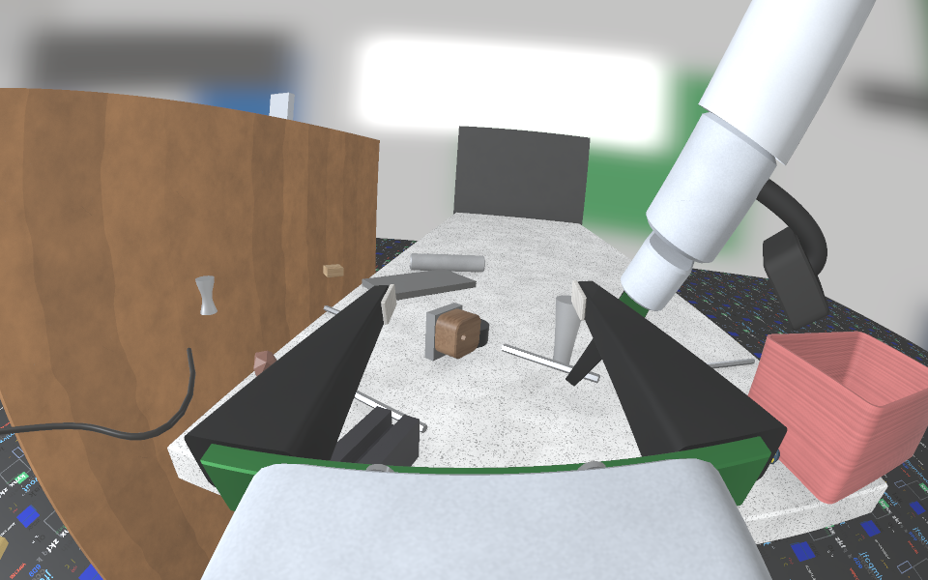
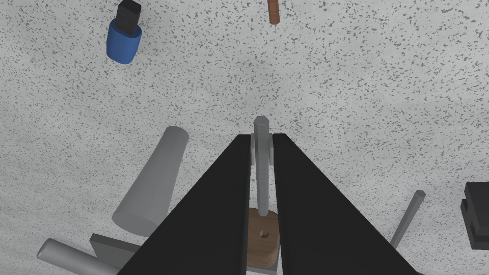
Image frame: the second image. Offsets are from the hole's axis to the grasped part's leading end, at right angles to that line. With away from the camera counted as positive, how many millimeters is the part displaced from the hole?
-3.6 mm
